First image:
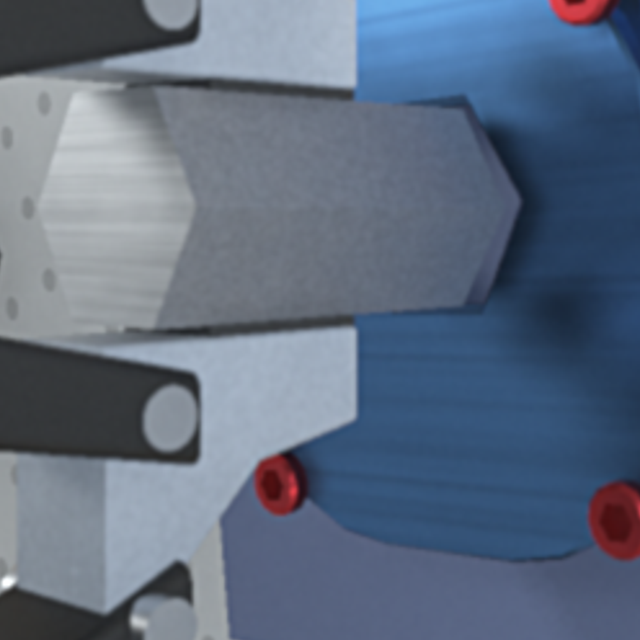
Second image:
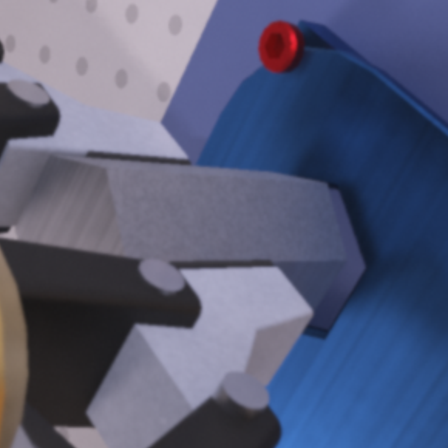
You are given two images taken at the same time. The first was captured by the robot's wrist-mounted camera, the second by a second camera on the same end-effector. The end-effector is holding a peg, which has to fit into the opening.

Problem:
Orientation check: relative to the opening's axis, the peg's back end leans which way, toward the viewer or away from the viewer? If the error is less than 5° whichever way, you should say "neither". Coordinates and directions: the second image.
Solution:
neither

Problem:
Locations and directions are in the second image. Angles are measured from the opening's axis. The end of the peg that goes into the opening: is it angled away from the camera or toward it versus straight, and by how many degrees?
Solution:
Toward the camera, 3°

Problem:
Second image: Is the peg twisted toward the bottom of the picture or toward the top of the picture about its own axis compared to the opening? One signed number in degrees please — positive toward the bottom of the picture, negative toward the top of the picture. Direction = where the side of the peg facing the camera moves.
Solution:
3

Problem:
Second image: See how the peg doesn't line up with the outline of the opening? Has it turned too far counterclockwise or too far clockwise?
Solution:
clockwise

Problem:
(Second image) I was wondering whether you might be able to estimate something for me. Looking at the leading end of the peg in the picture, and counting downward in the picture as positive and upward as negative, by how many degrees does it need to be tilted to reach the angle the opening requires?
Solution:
-2°

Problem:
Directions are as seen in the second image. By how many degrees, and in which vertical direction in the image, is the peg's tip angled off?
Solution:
2° down

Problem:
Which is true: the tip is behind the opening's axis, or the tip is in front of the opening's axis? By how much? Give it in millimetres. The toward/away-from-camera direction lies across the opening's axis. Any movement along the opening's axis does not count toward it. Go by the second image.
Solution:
1.2 mm in front

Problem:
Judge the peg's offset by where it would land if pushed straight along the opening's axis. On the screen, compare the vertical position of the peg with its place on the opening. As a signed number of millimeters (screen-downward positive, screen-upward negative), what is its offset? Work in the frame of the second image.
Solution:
-1.5 mm

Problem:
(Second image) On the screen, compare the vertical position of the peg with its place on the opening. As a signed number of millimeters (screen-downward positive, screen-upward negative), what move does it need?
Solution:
+1.5 mm
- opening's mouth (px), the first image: (428, 207)
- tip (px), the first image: (422, 207)
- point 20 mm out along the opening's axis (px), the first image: (262, 222)
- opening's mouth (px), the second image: (297, 256)
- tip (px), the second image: (289, 245)
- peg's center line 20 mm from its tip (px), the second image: (166, 244)
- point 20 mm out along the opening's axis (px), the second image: (183, 263)
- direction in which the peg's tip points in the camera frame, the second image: [0.63, 0.00, 0.77]
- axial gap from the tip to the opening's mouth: 2.8 mm
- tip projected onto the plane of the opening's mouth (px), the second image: (303, 244)
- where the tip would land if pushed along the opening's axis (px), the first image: (443, 205)
